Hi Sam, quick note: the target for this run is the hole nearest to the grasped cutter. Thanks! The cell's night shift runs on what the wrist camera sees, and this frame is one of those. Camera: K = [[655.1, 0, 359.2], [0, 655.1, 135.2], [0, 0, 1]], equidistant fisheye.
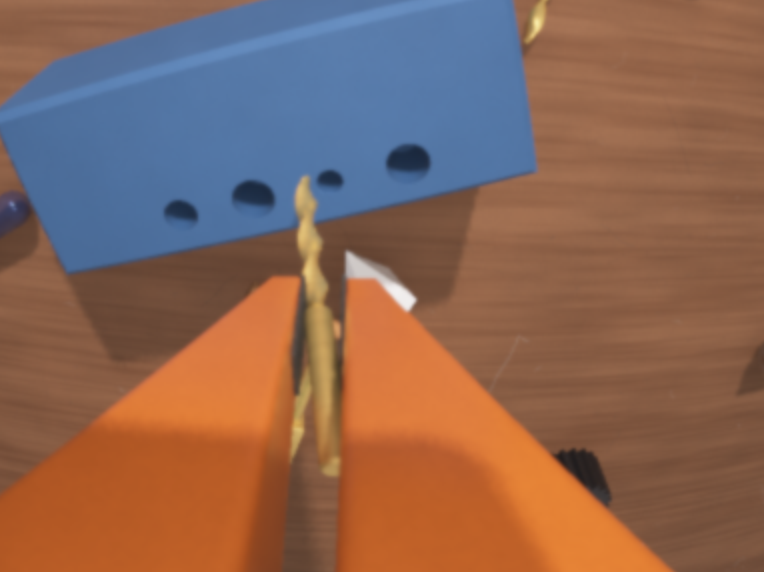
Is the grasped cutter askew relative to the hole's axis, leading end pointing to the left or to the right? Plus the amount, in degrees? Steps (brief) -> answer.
Leading end at [304, 184]
50 mm back along its center line: [329, 414]
If it were straight, that would be at [293, 381]
The difference has a component of 36.4 px to the right
At about 8.15 px/mm, that's 36.4 / 8.15 = 4.5 mm
Its tail end leans asin(4.5 / 50) = 5° that way, so its leading end points to the left
Answer: Left, 5 deg
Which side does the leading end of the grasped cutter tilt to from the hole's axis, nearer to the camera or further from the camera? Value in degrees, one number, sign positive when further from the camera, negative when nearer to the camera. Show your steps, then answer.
If it were straight, the grasped cutter would be seen about 28° from end-on
It's seen about 36° from end-on
Its tail end leans 36 - 28 = 8° further from the camera, so its leading end points nearer to the camera
Answer: -8
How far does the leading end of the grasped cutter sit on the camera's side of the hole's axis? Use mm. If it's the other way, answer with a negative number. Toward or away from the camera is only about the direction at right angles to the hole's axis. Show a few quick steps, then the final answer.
Leading end at [304, 184], hole at [329, 182]
Gap along the axis ≈ 5.9 mm
Pushed straight in, it lands at [305, 169]
Its miss has a component of 11.8 px nearer to the camera
Scale that way ≈ 4.6 px/mm
Offset = 11.8 / 4.6 = 2.6 mm
Answer: 2.6
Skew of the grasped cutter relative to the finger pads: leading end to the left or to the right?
Left
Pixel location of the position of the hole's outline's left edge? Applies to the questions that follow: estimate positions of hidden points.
[316, 181]
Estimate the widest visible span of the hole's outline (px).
26 px
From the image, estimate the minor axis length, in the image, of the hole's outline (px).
23 px
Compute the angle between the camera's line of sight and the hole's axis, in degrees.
28 deg
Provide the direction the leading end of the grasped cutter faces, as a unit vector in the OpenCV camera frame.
[-0.13, -0.53, 0.84]
